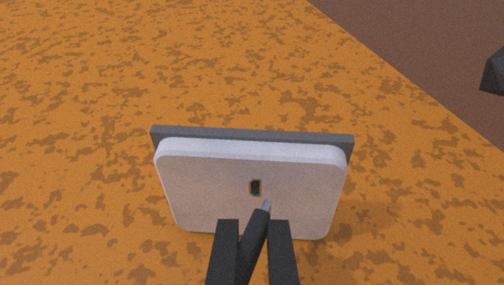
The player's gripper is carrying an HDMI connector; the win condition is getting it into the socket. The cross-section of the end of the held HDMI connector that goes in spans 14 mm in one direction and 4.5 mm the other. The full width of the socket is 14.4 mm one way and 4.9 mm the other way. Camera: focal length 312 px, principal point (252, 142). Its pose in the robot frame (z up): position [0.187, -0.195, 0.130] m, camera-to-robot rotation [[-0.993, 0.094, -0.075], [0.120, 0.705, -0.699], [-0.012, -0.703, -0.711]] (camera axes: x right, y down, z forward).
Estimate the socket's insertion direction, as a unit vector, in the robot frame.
[-0.20, -0.98, 0.00]

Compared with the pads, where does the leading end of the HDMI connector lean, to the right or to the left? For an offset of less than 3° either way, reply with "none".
right

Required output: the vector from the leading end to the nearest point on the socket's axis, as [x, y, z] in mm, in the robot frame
[7.0, -1.5, 2.4]

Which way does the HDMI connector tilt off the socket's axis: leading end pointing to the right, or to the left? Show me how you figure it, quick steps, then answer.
Leading end at (267, 207)
30 mm back along its center line: (246, 255)
If it were straight, that would be at (263, 263)
The difference has a component of 17.4 px to the left
At about 2.17 px/mm, that's 17.4 / 2.17 = 8.0 mm
Its rear end leans asin(8.0 / 30) = 15° that way, so its leading end points to the right
=> right

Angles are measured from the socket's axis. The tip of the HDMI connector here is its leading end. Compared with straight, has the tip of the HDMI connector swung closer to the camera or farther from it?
farther

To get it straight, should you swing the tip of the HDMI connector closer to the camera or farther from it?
closer

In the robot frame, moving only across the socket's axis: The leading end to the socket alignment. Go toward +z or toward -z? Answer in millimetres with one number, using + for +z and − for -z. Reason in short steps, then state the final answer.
Move to the right ≈ -7.3 mm, along [-0.98, 0.20, -0.04]
Move further from the camera ≈ -2.2 mm, along [0.04, -0.01, -1.00]
z: -7.3 × -0.04 + -2.2 × -1.0 = 2.5 mm
=> 2.5

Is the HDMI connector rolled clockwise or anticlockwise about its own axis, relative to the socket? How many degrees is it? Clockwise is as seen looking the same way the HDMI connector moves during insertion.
1° clockwise

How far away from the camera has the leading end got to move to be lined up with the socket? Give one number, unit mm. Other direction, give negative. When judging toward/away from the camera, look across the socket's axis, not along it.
-2.2

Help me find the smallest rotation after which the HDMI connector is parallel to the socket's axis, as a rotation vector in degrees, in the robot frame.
[-6, 1, 15]

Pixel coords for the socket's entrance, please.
(255, 188)

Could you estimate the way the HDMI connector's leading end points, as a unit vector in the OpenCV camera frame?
[0.34, -0.59, 0.73]

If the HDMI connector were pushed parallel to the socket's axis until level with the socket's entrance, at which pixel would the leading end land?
(268, 191)
